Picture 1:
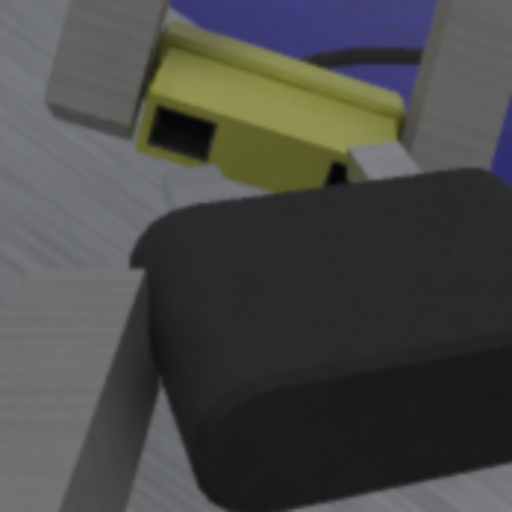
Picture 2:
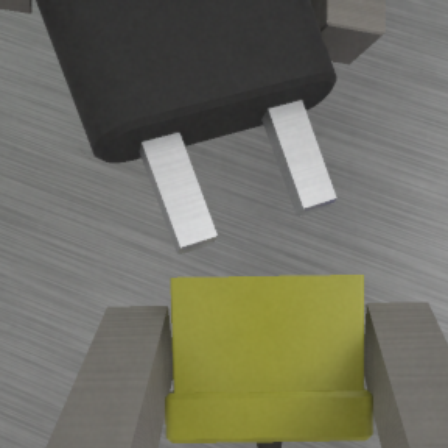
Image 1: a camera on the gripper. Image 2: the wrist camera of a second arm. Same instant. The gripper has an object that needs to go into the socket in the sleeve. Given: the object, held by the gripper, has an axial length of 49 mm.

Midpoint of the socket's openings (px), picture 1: (269, 161)
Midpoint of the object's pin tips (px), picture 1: (281, 169)
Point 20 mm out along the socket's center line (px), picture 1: (260, 226)
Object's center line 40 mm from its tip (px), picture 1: (399, 366)
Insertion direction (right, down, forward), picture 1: [-0.04, -0.53, 0.85]
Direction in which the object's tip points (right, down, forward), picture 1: [-0.34, -0.60, 0.72]
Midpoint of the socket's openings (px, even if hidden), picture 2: (266, 277)
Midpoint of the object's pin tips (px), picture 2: (259, 227)
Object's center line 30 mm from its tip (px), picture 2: (195, 52)
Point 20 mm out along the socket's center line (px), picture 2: (265, 157)
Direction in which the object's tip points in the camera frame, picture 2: [0.35, 0.94, 0.06]
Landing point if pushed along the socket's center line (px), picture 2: (259, 276)
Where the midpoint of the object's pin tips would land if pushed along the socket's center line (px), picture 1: (284, 145)

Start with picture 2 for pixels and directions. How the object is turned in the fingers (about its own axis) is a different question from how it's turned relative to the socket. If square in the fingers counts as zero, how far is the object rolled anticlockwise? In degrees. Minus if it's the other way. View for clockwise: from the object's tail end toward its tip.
-3

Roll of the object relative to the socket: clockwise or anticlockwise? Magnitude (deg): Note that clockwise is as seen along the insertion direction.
Anticlockwise, 18°

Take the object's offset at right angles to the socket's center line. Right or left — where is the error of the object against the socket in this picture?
Left

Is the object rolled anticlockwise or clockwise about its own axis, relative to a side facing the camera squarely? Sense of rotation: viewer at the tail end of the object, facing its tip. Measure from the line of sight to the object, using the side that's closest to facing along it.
Anticlockwise

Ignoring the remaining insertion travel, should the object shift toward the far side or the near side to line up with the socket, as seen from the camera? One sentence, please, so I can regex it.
It should shift toward the far side.

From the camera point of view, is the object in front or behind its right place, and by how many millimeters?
In front, 2.5 mm

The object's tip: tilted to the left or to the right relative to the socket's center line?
Right

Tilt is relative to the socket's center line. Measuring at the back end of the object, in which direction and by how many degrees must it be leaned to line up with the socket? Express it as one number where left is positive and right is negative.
-19°

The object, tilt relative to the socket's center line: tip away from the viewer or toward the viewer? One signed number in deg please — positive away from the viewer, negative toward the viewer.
-1

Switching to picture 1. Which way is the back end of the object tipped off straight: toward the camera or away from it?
The back end is tipped away from the camera.

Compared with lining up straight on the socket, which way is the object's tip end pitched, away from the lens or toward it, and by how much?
Toward the lens, 5°

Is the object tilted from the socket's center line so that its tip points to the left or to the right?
Left
